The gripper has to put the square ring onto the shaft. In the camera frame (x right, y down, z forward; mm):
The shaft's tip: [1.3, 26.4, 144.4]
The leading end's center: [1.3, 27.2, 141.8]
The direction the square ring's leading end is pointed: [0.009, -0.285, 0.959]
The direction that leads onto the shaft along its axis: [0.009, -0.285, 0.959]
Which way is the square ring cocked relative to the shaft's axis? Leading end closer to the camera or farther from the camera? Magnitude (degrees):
0 degrees

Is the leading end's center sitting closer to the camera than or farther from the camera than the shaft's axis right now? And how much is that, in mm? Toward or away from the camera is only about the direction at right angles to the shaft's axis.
0 mm

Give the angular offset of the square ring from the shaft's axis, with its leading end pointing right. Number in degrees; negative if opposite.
0
